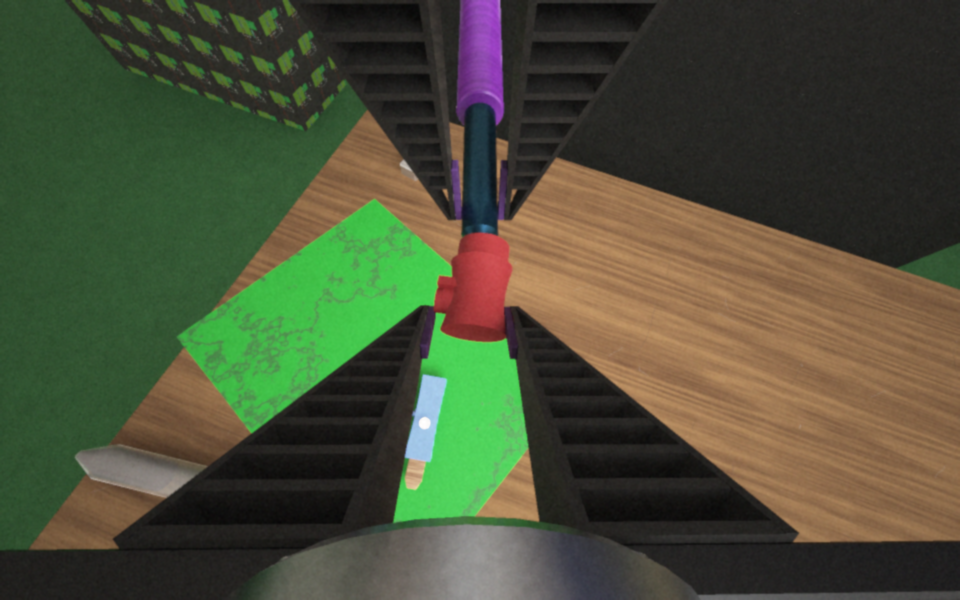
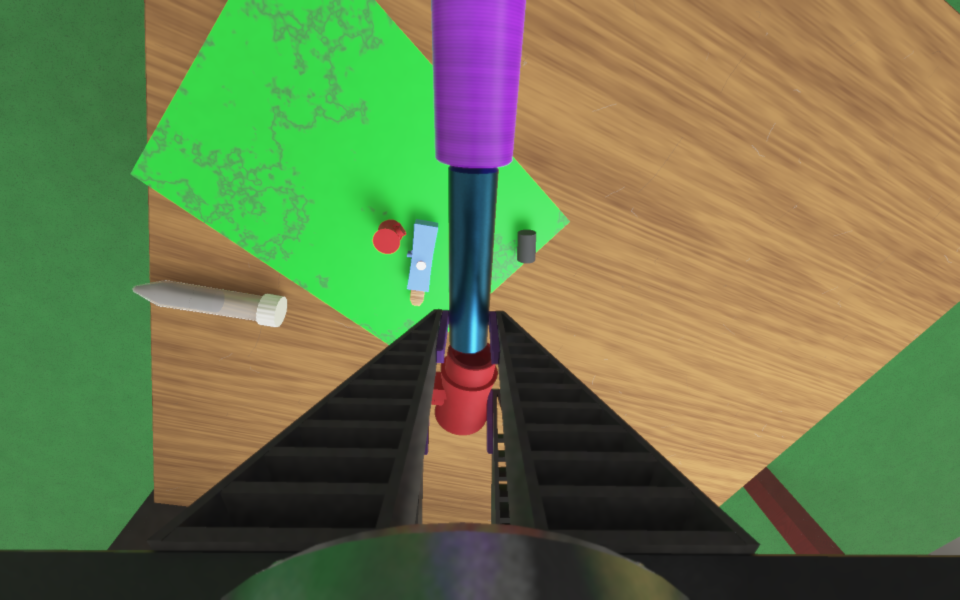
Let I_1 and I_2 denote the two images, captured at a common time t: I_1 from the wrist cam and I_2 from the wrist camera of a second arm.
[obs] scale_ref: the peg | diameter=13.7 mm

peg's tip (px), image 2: [468, 344]
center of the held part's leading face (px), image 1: [484, 245]
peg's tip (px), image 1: [479, 239]
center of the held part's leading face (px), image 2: [472, 352]
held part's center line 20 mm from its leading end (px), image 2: [465, 390]
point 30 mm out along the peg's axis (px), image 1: [479, 317]
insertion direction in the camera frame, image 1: [0.00, -0.93, 0.37]
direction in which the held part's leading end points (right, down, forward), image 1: [0.12, -0.92, 0.36]
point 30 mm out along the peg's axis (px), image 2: [466, 401]
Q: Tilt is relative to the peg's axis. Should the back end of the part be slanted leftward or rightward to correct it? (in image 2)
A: It should be slanted rightward.
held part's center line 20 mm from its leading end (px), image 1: [477, 297]
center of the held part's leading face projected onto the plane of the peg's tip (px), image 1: [484, 238]
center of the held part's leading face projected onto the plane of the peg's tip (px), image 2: [472, 345]
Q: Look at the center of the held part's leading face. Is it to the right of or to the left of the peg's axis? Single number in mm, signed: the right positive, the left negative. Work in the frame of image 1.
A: 1.7
